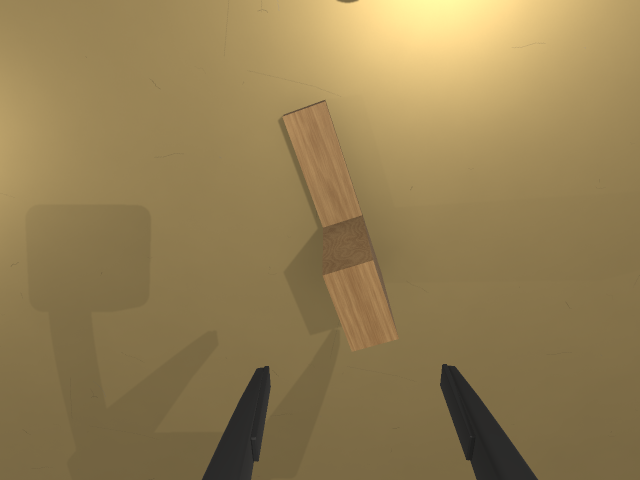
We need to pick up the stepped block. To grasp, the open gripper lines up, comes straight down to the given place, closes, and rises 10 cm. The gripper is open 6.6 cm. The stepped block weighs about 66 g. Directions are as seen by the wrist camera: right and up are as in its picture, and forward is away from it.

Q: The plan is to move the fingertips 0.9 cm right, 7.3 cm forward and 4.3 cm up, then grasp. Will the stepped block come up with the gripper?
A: Yes

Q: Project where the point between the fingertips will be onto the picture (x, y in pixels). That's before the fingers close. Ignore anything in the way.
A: (361, 256)

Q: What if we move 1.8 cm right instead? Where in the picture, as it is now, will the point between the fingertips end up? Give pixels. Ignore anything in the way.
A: (400, 375)

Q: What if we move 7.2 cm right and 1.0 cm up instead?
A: (540, 350)
